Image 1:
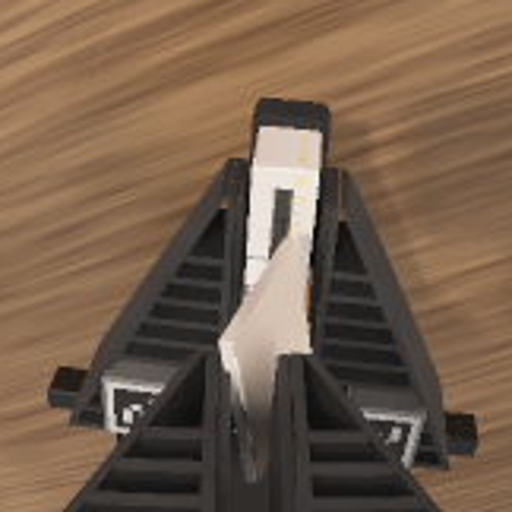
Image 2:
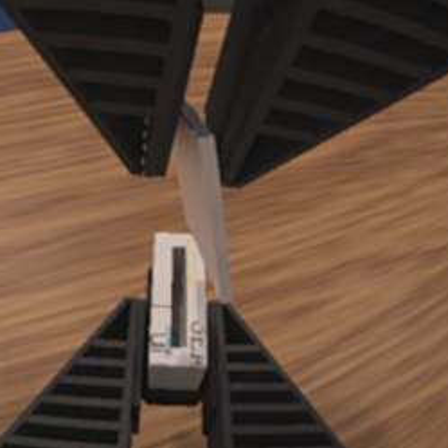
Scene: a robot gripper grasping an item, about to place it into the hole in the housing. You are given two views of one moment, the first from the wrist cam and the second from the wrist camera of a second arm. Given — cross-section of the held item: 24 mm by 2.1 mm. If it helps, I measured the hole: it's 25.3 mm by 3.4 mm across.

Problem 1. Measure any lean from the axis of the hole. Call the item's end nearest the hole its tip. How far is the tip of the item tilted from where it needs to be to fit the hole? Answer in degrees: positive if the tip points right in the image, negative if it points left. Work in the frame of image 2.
+14°
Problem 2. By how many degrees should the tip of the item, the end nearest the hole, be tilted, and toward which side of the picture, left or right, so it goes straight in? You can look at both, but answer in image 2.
14° to the left
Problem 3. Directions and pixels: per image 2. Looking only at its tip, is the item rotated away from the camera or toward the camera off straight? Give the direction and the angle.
Toward the camera, 9°
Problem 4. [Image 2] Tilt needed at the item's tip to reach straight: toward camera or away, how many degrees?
Away, 9°
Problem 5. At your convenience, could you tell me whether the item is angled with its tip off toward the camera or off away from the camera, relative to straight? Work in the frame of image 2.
Toward
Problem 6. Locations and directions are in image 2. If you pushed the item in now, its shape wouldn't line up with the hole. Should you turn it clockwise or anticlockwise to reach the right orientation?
Turn it clockwise.
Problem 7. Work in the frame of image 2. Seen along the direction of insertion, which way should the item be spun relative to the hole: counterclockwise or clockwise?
It should be spun clockwise.
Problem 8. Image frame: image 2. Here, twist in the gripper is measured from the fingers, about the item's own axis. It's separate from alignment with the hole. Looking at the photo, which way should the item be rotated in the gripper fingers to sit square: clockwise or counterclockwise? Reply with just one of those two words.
clockwise
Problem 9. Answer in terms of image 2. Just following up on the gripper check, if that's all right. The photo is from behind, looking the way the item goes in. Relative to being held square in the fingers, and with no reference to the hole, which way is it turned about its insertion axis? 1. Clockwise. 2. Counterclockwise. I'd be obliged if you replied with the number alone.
2
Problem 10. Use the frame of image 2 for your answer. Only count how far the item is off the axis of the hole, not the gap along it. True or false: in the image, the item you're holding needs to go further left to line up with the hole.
True
